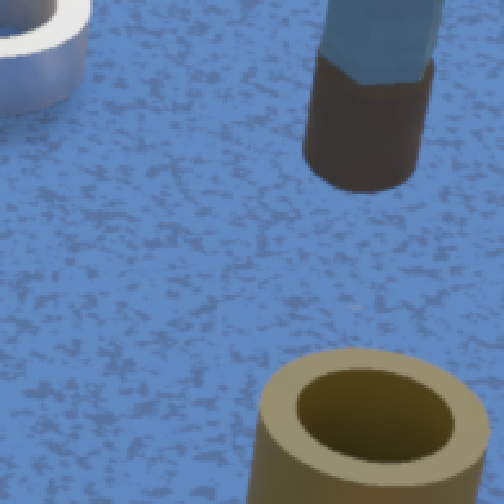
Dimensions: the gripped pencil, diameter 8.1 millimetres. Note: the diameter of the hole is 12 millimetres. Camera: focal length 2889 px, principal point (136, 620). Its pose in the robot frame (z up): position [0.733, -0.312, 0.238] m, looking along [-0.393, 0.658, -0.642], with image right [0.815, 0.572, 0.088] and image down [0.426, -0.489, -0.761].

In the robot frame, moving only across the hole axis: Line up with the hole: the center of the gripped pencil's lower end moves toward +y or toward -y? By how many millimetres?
2.0 mm +y
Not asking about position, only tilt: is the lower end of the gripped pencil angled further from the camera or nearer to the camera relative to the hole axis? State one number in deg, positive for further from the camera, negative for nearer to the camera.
+9.0
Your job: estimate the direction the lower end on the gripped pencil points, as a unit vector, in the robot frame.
[-0.08, 0.13, -0.99]
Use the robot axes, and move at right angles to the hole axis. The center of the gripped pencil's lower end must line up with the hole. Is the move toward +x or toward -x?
+x
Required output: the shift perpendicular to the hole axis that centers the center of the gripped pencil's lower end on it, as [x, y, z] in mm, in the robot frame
[3.7, 2.0, 0.0]
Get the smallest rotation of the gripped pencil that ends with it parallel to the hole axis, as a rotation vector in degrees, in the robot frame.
[-8, -5, 0]
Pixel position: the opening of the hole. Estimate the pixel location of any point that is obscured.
(375, 415)
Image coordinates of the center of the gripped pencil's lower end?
(357, 165)
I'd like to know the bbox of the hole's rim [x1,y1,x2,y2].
[296, 368, 454, 463]
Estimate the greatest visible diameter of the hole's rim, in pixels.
161
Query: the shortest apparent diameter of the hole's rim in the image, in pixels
93
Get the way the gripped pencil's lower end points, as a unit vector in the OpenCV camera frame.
[-0.08, 0.65, 0.75]
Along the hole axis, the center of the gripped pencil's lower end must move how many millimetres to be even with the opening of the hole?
20.9 mm
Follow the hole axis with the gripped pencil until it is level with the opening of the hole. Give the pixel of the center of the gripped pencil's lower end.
(319, 407)
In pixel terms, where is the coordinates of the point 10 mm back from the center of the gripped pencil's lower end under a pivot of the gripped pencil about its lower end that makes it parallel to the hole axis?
(378, 38)
